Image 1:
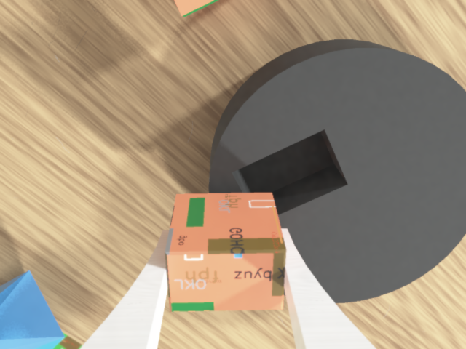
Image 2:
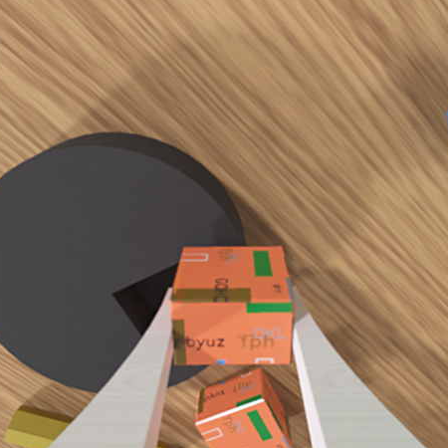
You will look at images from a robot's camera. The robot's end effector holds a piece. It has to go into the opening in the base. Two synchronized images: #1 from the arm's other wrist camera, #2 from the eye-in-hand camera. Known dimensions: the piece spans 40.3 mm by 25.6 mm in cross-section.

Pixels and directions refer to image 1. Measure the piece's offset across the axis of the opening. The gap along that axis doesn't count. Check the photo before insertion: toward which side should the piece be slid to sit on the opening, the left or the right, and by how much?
The right, 31.3 mm

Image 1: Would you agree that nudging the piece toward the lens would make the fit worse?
No

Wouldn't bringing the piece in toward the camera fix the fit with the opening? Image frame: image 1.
Yes

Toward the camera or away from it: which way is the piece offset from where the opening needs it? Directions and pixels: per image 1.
Away

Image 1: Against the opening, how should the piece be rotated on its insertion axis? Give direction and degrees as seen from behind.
Anticlockwise 26.3°

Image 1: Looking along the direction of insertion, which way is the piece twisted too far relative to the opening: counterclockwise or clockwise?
clockwise
